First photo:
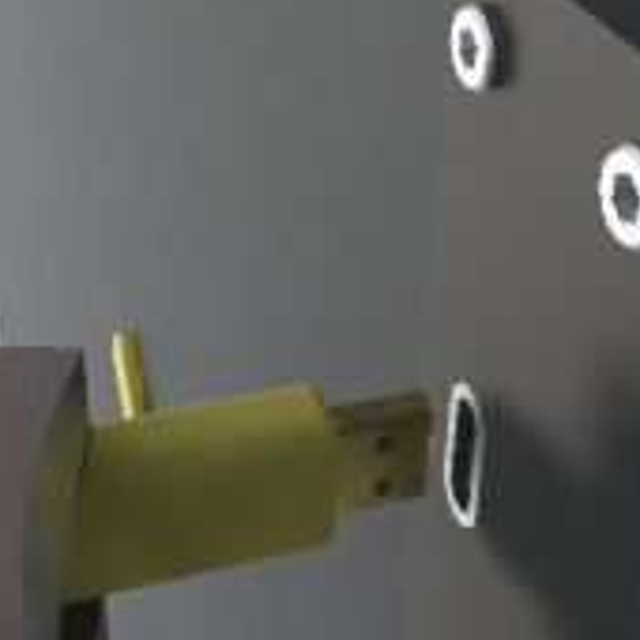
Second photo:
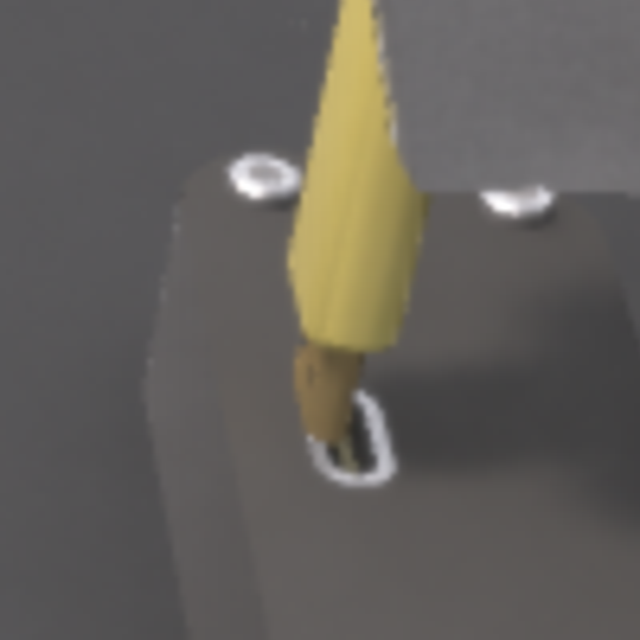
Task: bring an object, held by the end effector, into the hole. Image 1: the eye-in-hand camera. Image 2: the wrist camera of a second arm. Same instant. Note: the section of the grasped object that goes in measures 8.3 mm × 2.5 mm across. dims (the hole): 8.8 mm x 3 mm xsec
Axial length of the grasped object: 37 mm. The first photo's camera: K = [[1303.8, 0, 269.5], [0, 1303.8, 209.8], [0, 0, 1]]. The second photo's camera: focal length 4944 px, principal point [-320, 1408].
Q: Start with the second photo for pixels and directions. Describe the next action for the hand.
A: Shift the object 2 mm right and 1 mm away from the camera. Then guide it straight in.

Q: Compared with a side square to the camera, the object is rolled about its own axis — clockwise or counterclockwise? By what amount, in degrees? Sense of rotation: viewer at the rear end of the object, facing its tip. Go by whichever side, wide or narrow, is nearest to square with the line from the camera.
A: 14 deg counterclockwise
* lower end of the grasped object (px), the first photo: [424, 443]
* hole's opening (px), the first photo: [464, 456]
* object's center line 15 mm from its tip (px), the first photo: [199, 490]
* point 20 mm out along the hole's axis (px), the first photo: [157, 521]
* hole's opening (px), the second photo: [346, 435]
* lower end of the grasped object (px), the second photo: [318, 407]
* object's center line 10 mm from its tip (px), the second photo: [351, 259]
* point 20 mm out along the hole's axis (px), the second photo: [414, 133]
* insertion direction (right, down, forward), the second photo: [-0.10, 0.72, 0.69]
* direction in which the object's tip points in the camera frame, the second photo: [-0.10, 0.72, 0.69]
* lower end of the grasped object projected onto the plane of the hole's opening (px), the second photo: [312, 434]
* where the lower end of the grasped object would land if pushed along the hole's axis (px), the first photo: [450, 437]

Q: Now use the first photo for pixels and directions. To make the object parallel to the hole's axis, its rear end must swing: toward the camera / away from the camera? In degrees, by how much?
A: 0 deg
